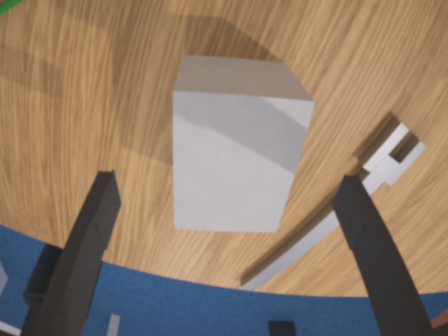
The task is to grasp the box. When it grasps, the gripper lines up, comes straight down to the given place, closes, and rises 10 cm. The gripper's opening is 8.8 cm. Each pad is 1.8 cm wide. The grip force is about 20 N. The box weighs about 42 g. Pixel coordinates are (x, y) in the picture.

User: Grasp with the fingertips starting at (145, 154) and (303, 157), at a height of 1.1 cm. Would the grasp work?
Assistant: Yes.
